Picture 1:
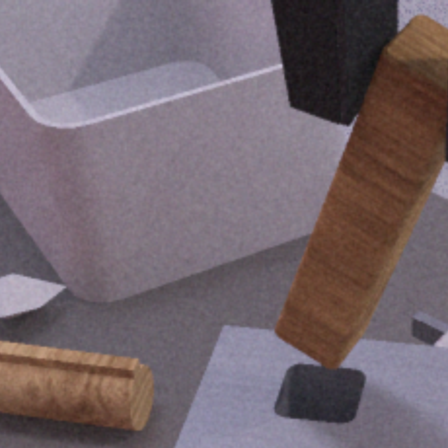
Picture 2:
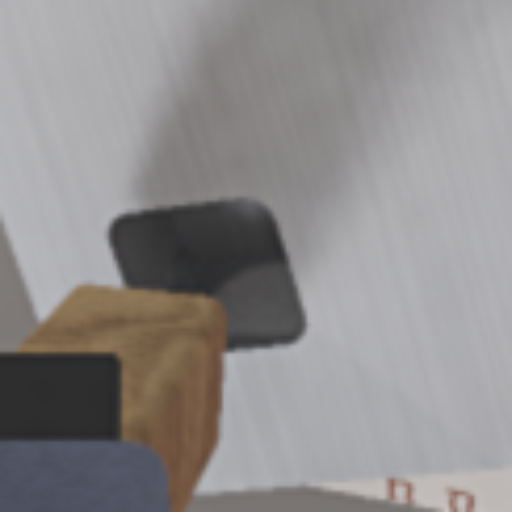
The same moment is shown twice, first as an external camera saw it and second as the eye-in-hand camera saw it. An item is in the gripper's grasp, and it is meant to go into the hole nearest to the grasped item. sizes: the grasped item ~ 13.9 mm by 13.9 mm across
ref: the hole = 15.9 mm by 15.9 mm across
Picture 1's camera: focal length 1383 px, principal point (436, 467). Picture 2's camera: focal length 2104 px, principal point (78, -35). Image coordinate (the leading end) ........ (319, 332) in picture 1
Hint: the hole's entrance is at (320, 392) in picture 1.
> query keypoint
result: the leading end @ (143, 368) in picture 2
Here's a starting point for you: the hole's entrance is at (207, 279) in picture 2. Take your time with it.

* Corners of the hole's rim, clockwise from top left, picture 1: (289, 362), (368, 370), (353, 425), (270, 416)
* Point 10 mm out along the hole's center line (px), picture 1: (317, 353)
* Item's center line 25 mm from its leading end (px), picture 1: (357, 244)
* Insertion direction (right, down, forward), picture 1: [-0.01, 0.71, 0.71]
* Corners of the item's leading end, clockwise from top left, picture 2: (74, 287), (222, 303), (213, 451), (66, 432)
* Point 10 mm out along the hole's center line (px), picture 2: (184, 346)
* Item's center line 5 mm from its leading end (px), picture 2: (132, 385)
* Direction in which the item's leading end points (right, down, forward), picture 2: [0.22, -0.09, 0.97]
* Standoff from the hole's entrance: 12.4 mm
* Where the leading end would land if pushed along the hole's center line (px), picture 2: (174, 285)
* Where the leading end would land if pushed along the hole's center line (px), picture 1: (322, 381)

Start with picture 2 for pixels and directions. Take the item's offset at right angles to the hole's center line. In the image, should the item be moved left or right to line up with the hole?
Right

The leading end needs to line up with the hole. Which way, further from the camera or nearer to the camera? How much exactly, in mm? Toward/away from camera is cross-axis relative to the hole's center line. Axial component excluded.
1.9 mm nearer

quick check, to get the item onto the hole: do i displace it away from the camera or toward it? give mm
toward the camera, 1.9 mm

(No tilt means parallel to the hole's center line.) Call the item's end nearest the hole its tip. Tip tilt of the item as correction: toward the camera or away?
As correction, the tip should be tilted 21° toward the camera.

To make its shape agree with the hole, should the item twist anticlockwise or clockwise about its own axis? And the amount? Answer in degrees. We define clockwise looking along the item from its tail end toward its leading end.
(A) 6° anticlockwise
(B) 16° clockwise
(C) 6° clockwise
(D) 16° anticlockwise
D

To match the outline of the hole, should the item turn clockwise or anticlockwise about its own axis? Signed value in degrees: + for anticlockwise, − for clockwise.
+16

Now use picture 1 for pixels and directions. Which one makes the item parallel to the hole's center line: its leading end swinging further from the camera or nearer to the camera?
Nearer

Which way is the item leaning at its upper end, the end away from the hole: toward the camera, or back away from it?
Toward the camera
